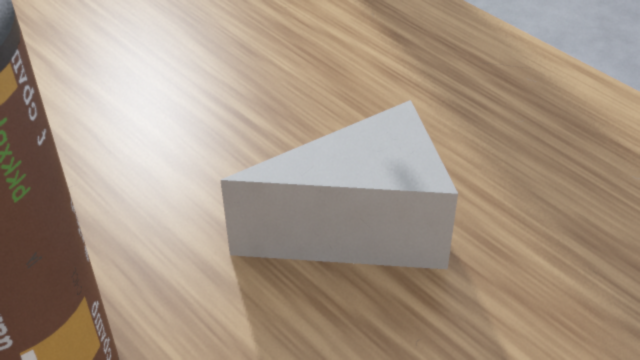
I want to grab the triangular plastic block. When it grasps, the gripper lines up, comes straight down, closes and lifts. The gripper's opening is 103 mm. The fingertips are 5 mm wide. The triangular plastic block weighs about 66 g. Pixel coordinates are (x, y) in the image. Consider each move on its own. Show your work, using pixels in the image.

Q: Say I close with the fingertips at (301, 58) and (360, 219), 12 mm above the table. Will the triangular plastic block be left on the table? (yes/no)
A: Way in: a finger hits the triangular plastic block at (356, 168).
Answer: yes

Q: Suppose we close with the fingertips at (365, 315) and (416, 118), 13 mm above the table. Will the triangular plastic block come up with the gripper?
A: Way in: clear.
The fingers overlap it by 25 mm from their tips.
Width at the pads: 48 mm
Once gripped, the pads press on it about 20° from head-on.
Weight: about 66 g
Center of mass: (362, 195), 17 mm horizontally from the middle of where it's gripped
The pads can hold that.
Answer: Yes

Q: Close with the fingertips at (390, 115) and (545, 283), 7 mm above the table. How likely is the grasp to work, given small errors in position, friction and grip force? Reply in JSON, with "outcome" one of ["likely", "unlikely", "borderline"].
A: Way in: clear.
Between the pads: nothing. They close 7 mm to the side of it.
Answer: {"outcome": "unlikely"}
